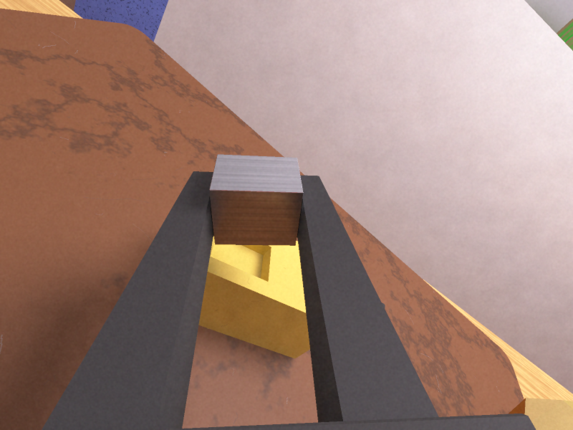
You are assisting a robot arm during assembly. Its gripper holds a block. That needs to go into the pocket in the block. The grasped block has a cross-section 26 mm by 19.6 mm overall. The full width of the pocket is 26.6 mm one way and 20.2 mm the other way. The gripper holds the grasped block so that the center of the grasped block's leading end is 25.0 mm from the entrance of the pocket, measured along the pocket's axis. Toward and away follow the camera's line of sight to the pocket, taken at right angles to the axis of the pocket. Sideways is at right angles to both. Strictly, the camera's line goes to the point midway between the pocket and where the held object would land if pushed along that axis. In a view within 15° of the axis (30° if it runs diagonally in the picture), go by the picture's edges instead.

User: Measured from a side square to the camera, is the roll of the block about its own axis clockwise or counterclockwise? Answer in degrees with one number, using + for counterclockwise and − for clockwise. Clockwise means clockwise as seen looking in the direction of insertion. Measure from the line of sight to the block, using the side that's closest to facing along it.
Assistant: 0.0

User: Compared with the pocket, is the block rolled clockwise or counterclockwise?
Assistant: counterclockwise

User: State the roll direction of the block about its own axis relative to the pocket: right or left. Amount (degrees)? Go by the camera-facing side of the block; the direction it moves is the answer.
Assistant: right, 5.0 degrees

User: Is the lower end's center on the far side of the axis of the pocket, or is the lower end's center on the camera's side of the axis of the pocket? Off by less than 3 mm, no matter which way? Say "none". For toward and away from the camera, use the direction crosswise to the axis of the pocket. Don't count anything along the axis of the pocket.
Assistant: camera's side

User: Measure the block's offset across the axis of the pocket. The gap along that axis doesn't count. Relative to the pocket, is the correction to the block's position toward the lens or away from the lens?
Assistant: Away from the lens
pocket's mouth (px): (243, 251)
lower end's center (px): (256, 225)
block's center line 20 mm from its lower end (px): (257, 176)
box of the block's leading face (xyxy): [214, 206, 295, 245]
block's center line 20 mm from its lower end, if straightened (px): (289, 186)
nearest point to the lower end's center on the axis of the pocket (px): (275, 215)
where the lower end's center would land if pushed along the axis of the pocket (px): (223, 263)
